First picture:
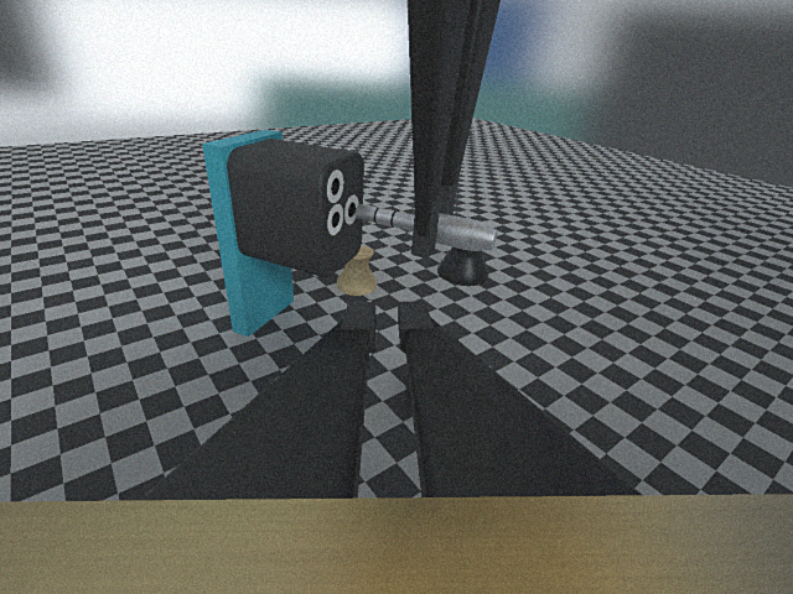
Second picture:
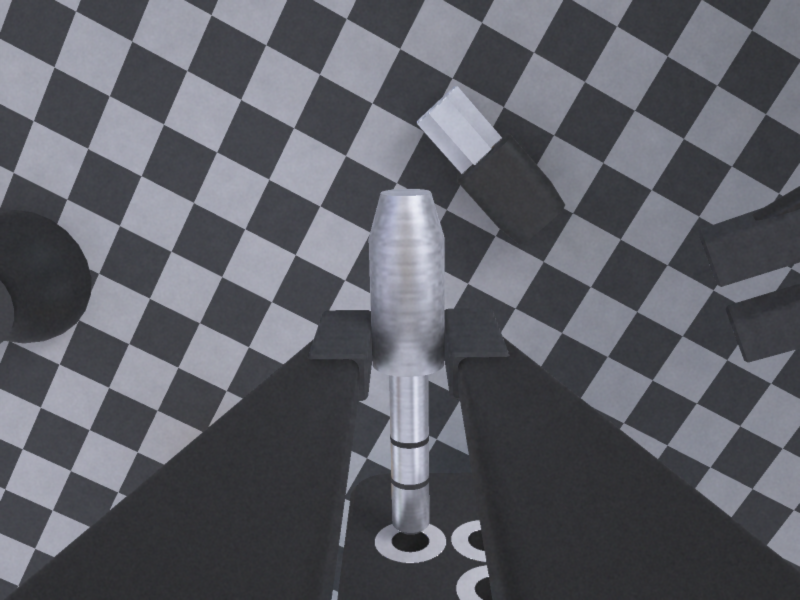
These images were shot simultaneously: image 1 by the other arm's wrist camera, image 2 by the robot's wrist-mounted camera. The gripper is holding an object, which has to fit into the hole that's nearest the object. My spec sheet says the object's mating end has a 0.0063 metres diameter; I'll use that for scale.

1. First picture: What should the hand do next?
It's lined up and straight, so push it straight in.
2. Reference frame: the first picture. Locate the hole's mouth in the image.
[351, 209]
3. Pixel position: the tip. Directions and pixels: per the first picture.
[357, 211]
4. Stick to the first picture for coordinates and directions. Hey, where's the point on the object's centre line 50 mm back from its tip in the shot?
[475, 236]
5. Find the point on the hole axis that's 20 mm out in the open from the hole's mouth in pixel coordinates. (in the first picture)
[395, 219]
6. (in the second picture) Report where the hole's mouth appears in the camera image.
[410, 541]
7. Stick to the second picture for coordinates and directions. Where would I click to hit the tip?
[410, 527]
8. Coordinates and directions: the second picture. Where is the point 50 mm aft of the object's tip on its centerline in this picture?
[406, 240]
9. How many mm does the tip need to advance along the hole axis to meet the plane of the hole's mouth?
2.8 mm
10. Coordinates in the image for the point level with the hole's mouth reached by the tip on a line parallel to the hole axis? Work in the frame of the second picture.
[411, 541]
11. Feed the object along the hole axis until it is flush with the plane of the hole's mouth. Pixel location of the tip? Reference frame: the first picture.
[351, 209]
